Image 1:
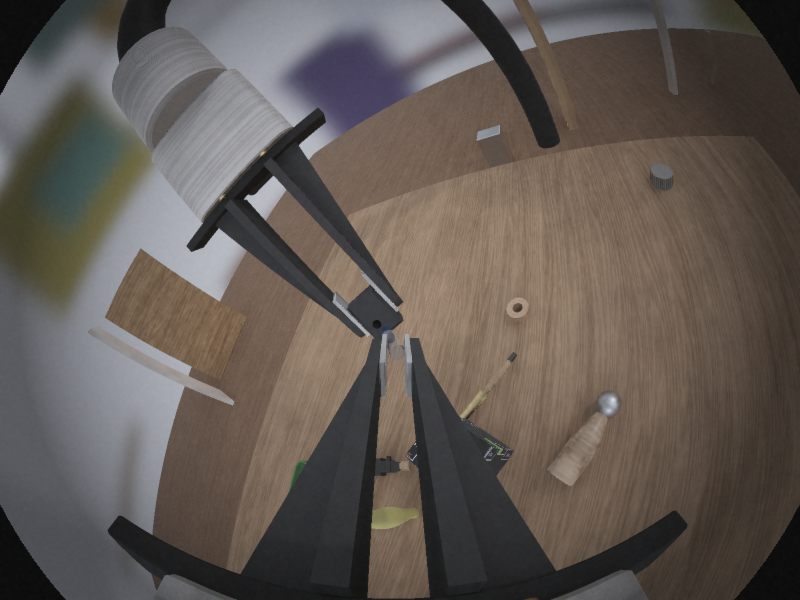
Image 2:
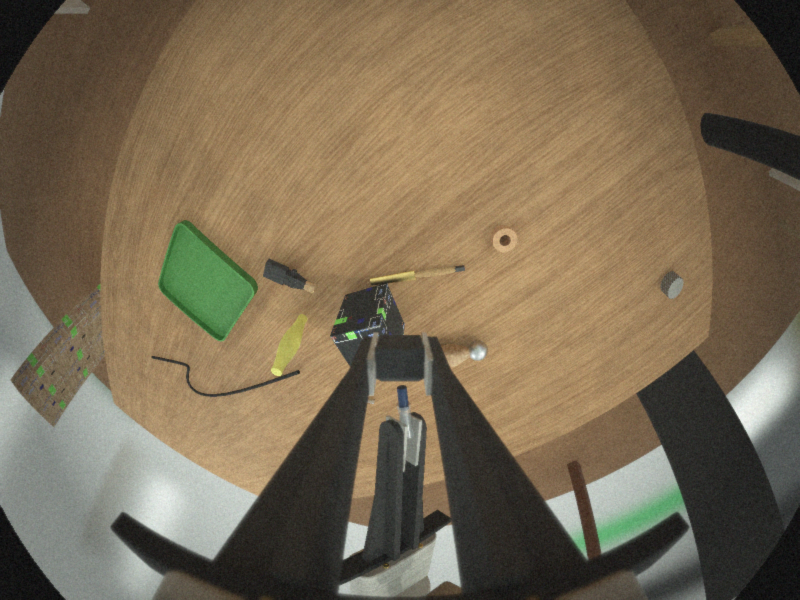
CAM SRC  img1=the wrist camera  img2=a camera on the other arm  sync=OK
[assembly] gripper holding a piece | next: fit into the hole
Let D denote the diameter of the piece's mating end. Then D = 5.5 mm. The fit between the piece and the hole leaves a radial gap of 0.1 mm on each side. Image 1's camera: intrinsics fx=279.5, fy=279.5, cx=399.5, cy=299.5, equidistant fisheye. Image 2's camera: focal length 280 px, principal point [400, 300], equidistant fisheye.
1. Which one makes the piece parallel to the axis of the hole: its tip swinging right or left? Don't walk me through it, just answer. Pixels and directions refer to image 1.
right

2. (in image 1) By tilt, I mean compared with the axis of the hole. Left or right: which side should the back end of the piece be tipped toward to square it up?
Left

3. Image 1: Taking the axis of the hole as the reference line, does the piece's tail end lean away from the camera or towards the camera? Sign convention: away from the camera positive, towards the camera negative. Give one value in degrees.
0
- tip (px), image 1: [385, 330]
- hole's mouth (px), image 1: [376, 324]
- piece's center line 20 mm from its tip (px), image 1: [392, 342]
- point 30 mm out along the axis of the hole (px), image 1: [377, 342]
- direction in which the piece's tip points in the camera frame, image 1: [-0.21, -0.22, 0.95]
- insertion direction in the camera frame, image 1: [-0.09, -0.22, 0.97]
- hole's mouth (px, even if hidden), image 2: [394, 369]
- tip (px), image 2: [401, 387]
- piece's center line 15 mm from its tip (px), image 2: [404, 410]
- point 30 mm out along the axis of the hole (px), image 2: [394, 420]
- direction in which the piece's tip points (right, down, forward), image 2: [-0.10, -0.98, -0.17]
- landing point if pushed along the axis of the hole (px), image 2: [401, 367]
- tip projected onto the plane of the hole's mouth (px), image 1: [385, 324]
